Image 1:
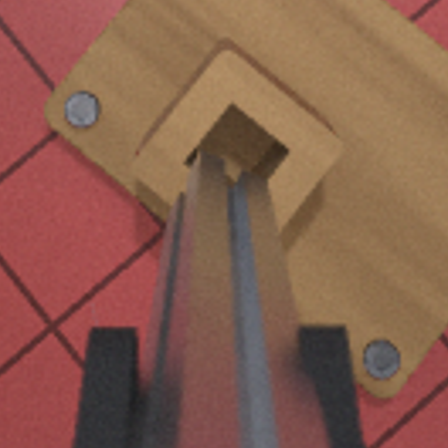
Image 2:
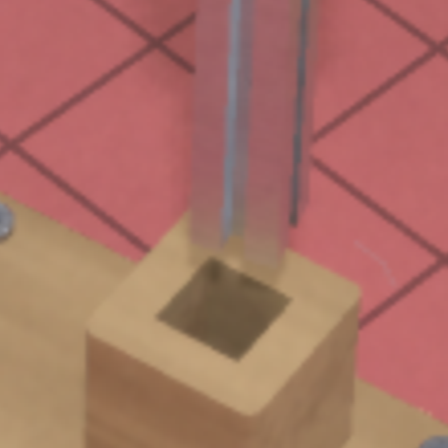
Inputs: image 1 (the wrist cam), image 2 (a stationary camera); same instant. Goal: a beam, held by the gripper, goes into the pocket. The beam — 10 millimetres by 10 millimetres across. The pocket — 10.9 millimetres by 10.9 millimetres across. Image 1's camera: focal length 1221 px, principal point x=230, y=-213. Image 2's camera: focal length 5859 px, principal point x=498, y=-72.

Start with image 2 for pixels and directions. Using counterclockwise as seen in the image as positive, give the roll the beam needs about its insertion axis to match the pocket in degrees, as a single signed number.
-13
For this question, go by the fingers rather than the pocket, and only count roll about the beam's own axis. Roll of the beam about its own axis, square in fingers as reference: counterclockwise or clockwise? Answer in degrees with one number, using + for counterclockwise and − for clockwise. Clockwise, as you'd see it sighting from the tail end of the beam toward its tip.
-26
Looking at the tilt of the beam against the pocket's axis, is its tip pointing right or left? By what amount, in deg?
0 degrees
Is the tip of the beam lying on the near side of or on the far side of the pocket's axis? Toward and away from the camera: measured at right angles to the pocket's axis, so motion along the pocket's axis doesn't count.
Far side
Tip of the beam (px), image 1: x=217, y=198
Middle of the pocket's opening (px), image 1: x=237, y=156
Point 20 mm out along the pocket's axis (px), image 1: x=240, y=182
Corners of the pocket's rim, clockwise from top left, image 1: x=231, y=101, x=291, y=150, x=243, y=212, x=183, y=162
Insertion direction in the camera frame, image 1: [-0.01, 0.14, 0.99]
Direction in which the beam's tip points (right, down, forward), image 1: [-0.01, 0.14, 0.99]
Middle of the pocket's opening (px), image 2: x=224, y=308
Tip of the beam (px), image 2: x=248, y=223
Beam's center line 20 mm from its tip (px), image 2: x=254, y=95
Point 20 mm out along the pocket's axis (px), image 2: x=229, y=184
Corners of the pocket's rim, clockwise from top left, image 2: x=210, y=256, x=294, y=299, x=238, y=362, x=153, y=318
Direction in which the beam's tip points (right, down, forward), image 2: [-0.06, 0.70, 0.71]
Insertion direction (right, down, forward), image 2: [-0.06, 0.70, 0.71]
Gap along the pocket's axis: 9 mm
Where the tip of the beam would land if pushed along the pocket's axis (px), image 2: x=246, y=279
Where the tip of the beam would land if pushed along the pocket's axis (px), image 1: x=217, y=186
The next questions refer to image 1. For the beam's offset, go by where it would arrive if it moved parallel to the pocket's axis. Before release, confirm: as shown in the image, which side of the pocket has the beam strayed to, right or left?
Left
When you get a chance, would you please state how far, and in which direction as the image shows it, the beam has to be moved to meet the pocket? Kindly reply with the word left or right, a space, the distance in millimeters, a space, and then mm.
right 3 mm
